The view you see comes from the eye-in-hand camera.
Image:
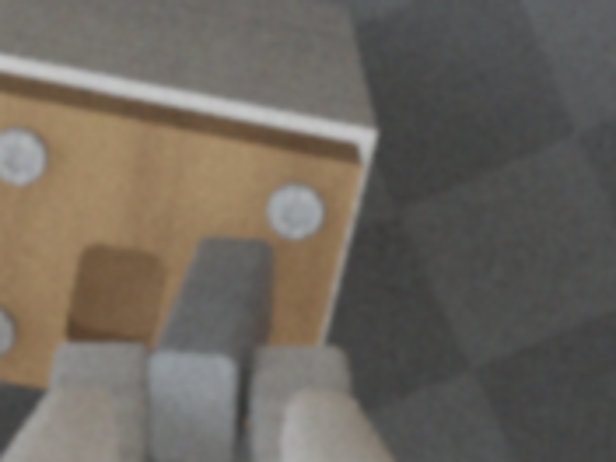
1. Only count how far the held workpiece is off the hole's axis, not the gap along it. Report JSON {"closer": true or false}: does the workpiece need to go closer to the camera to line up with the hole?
{"closer": false}
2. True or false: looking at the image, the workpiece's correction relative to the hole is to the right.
False
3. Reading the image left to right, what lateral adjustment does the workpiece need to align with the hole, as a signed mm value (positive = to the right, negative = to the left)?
-12 mm
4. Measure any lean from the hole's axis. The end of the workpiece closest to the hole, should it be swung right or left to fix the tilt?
It should be swung left.
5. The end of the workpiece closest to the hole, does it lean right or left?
It leans right.
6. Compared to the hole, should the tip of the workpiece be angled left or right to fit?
Left.
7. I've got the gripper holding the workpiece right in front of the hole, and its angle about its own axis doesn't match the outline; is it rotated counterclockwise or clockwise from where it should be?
It's rotated 11° counterclockwise from where it should be.
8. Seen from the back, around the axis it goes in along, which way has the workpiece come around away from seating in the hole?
Counterclockwise
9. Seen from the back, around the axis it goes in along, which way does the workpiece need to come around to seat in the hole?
Clockwise
